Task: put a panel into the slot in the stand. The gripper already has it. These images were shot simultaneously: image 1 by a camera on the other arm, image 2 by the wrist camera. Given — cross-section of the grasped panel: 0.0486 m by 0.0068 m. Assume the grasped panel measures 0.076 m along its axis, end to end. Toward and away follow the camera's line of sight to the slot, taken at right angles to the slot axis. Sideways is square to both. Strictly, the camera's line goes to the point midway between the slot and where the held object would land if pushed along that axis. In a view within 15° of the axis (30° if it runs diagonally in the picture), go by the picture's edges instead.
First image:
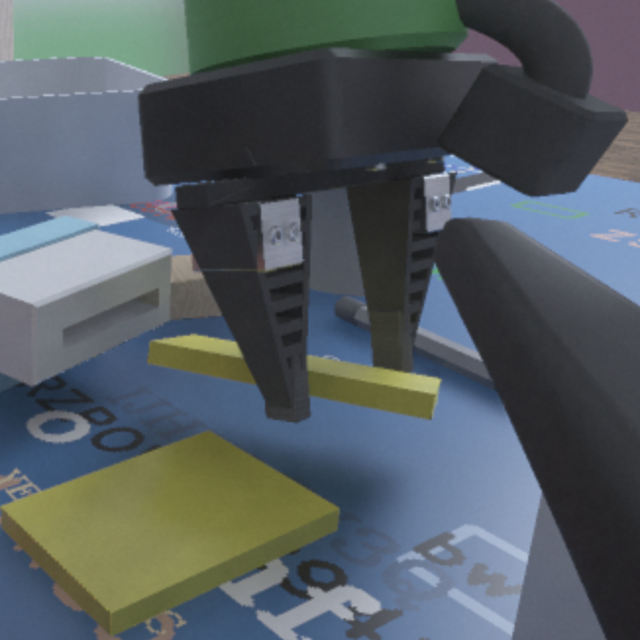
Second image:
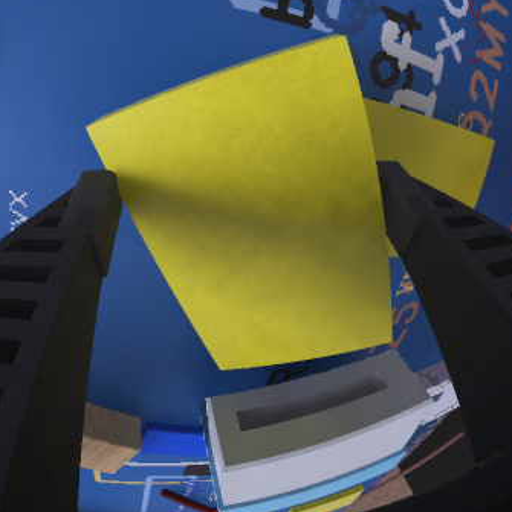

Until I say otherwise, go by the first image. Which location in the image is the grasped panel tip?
(171, 347)
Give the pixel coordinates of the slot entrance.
(113, 317)
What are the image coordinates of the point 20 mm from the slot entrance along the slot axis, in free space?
(163, 334)
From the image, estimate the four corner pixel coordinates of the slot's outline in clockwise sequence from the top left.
(62, 329), (159, 287), (158, 307), (62, 350)
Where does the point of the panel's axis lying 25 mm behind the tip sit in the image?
(251, 362)
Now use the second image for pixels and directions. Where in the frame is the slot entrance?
(316, 402)
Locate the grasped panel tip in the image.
(304, 350)
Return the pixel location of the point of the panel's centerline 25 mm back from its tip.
(284, 290)
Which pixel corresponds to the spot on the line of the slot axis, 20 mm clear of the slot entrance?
(326, 362)
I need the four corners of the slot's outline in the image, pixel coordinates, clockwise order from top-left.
(235, 411), (377, 372), (388, 387), (240, 431)
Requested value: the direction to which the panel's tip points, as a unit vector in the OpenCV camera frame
[0.37, 0.85, 0.38]
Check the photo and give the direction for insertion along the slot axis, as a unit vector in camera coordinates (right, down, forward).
[0.07, 0.93, 0.37]
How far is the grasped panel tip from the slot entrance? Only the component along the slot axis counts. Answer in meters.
0.0204 m
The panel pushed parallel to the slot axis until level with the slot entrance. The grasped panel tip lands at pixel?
(296, 391)
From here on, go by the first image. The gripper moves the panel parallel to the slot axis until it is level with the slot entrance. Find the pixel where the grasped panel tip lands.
(121, 330)
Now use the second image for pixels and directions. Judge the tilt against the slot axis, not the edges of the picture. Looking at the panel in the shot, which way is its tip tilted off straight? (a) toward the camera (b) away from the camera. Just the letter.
b
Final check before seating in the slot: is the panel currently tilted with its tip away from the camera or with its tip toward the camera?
It is tilted with its tip 9° away from the camera.
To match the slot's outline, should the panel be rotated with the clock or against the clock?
against
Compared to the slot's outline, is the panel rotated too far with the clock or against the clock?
with
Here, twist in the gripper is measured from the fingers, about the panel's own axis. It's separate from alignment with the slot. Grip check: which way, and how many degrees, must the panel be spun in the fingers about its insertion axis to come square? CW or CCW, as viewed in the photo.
CCW 13°
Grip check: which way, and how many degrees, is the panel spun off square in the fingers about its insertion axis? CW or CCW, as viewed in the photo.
CW 13°
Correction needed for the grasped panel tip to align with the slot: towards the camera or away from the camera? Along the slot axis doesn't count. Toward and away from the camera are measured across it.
towards
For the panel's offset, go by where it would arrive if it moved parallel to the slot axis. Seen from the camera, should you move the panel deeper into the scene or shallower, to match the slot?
Shallower
